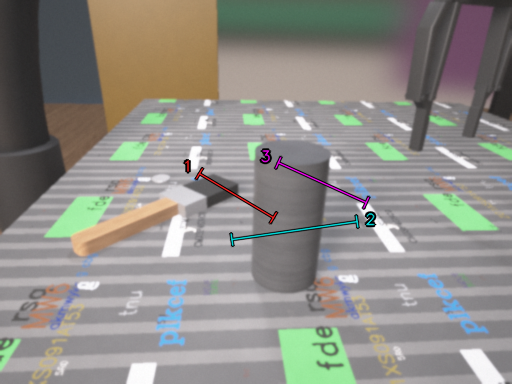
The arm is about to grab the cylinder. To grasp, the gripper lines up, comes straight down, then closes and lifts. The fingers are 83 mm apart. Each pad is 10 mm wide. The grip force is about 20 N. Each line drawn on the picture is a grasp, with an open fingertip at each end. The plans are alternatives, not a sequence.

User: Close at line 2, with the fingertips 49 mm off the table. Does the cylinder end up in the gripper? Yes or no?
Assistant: No

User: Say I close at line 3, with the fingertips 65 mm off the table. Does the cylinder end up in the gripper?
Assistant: No
